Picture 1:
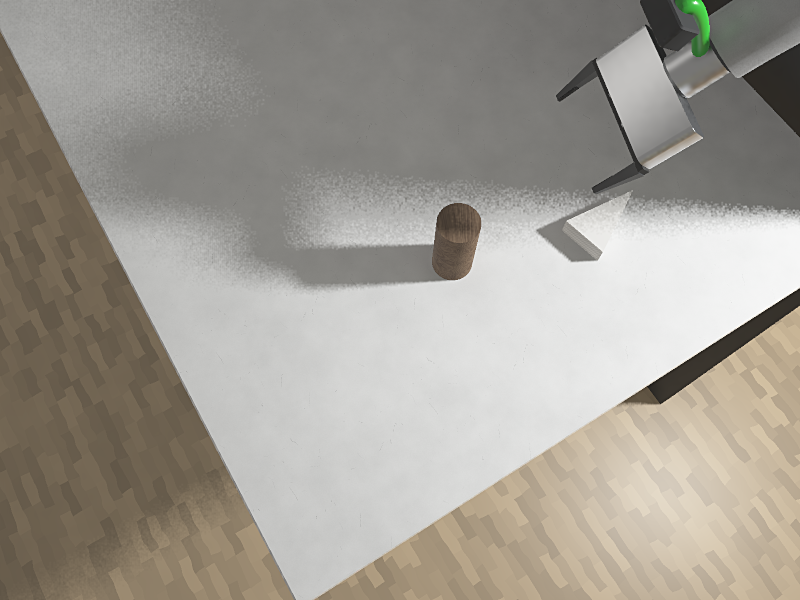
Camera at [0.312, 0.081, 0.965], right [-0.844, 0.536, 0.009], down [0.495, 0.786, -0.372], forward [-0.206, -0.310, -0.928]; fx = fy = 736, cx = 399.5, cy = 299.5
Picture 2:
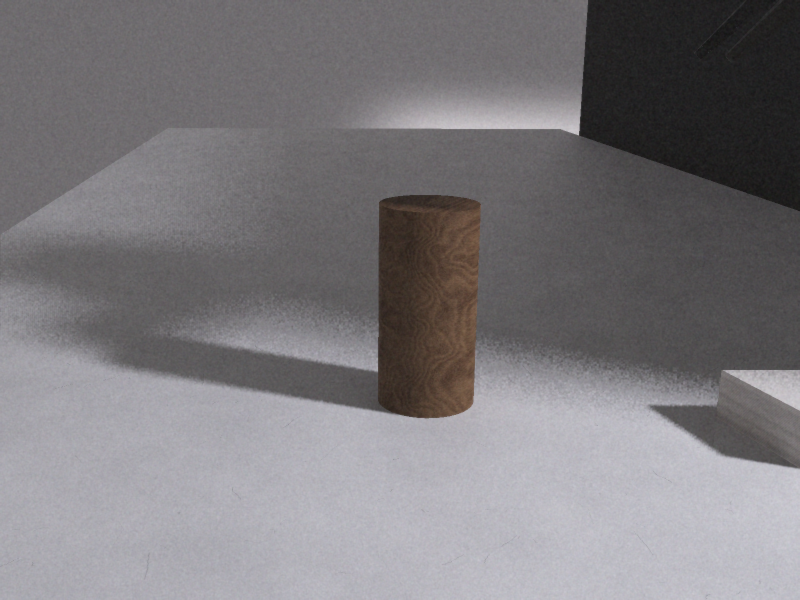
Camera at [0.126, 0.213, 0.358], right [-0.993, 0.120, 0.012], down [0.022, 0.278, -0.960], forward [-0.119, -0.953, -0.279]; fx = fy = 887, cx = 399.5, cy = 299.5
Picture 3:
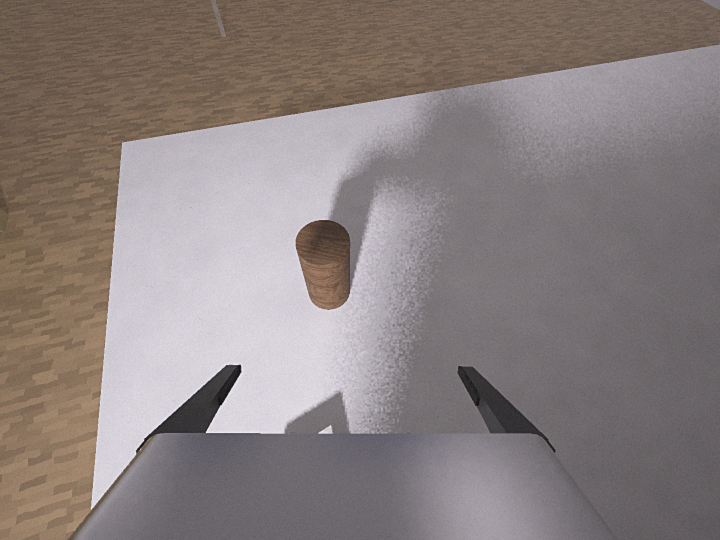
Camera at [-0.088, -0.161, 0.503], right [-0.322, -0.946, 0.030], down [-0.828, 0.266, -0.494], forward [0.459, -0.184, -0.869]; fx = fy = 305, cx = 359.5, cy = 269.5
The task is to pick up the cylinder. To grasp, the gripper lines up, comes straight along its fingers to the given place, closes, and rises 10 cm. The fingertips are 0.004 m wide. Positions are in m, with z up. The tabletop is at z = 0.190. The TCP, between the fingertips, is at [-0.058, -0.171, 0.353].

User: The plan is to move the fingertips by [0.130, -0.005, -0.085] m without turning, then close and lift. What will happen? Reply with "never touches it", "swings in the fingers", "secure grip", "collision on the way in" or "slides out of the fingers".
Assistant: secure grip

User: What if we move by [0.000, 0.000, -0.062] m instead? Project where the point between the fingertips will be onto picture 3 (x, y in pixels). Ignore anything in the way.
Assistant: [350, 388]

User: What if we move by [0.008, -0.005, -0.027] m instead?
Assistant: [354, 361]

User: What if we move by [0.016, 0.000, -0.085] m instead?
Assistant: [343, 371]

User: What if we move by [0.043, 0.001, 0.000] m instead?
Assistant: [325, 291]

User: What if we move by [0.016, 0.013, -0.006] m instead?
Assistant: [315, 348]

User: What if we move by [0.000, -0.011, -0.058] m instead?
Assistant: [366, 382]

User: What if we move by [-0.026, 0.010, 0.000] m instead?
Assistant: [347, 433]

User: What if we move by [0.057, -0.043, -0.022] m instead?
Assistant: [387, 268]
